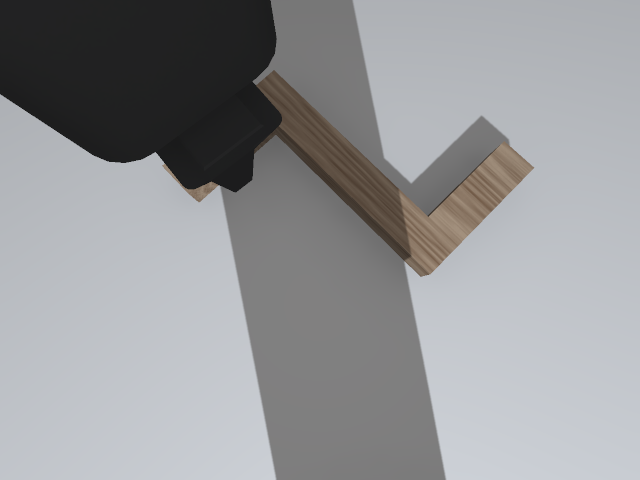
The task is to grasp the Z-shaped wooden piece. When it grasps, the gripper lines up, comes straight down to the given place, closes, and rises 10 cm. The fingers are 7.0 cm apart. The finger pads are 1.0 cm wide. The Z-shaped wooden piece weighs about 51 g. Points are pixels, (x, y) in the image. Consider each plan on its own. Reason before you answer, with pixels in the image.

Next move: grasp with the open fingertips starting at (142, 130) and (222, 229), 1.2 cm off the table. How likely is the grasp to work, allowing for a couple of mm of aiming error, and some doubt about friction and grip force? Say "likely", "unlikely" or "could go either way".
Way in: clear.
The fingers overlap it by 0.5 cm from their tips.
Width at the pads: 2.0 cm
Once gripped, the pads press on it head-on.
Weight: about 51 g
Center of mass: (346, 172), 8.6 cm horizontally from the middle of where it's gripped
The pads can hold that.
Answer: likely

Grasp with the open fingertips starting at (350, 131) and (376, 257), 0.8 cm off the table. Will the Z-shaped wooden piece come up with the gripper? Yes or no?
Way in: clear.
The fingers overlap it by 1.0 cm from their tips.
They meet a corner or a slope.
That's too steep for friction to hold.
Answer: No

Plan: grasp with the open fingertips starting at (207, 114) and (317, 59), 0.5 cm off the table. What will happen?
Way in: clear.
The fingers overlap it by 1.2 cm from their tips.
They meet a corner or a slope.
That's too steep for friction to hold.
Answer: It slips out of the fingers as they lift.
